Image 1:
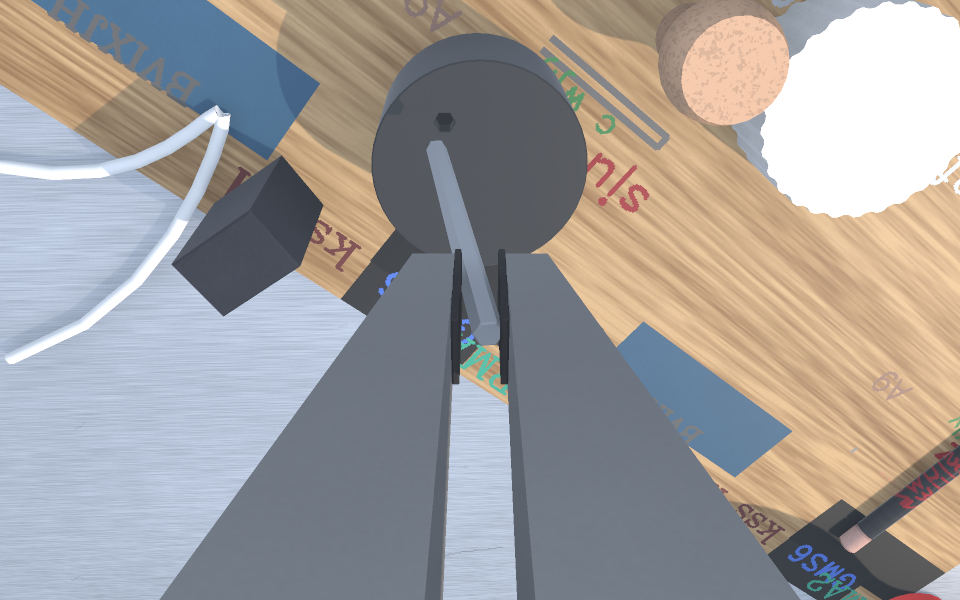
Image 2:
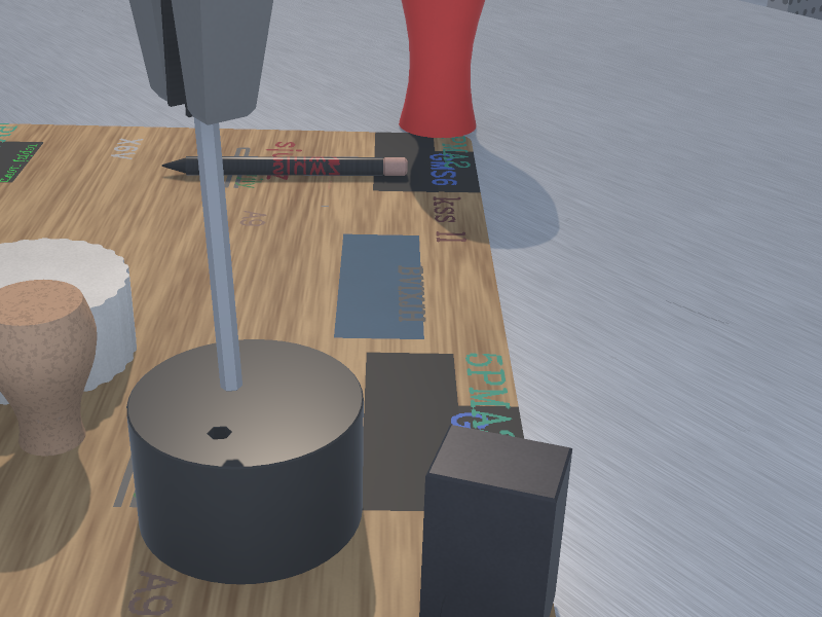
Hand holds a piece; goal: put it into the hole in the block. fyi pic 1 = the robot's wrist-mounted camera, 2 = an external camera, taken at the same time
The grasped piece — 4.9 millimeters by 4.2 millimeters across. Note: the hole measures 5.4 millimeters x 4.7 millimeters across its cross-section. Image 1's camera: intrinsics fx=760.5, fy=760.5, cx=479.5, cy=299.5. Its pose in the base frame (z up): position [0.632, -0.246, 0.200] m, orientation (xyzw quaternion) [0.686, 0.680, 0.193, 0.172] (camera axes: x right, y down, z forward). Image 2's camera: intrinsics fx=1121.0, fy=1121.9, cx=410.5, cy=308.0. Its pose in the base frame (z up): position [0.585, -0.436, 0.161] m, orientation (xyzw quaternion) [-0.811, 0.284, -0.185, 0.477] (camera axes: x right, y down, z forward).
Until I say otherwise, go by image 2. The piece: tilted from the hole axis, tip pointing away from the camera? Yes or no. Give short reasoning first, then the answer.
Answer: If it were straight, the piece would be seen about 58° from end-on
It's seen about 64° from end-on
Its tail end leans 64 - 58 = 6° away from the camera, so its tip points toward the camera
So: No
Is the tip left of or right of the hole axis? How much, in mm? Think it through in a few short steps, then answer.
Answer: Tip at (231, 387), hole at (219, 432)
Gap along the axis ≈ 12.1 mm
Pushed straight in, it lands at (234, 432)
Its miss has a component of 14.6 px right
Scale that way ≈ 4.47 px/mm
Offset = 14.6 / 4.47 = 3.3 mm
So: Right, 3.3 mm
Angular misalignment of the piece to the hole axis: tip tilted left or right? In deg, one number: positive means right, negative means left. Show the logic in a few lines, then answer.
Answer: Tip at (231, 387)
50 mm back along its center line: (211, 168)
If it were straight, that would be at (219, 177)
The difference has a component of 8.3 px left
At about 5.0 px/mm, that's 8.3 / 5.0 = 1.7 mm
Its tail end leans asin(1.7 / 50) = 2° that way, so its tip points right
So: 2
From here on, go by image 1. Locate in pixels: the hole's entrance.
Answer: (444, 122)
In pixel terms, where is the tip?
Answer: (436, 148)
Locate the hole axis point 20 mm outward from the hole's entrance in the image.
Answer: (443, 148)
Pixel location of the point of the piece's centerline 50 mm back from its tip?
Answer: (463, 244)
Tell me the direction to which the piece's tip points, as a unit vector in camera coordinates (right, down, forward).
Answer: [-0.15, -0.52, 0.84]
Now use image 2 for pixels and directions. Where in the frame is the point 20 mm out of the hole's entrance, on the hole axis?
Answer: (214, 357)
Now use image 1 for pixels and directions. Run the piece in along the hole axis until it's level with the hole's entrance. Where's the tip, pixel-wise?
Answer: (437, 133)
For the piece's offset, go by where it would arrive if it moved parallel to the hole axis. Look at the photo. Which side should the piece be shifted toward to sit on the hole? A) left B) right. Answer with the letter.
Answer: B
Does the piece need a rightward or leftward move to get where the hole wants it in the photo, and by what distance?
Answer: Rightward, 1.7 mm
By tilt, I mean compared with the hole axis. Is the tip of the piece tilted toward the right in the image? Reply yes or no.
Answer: no
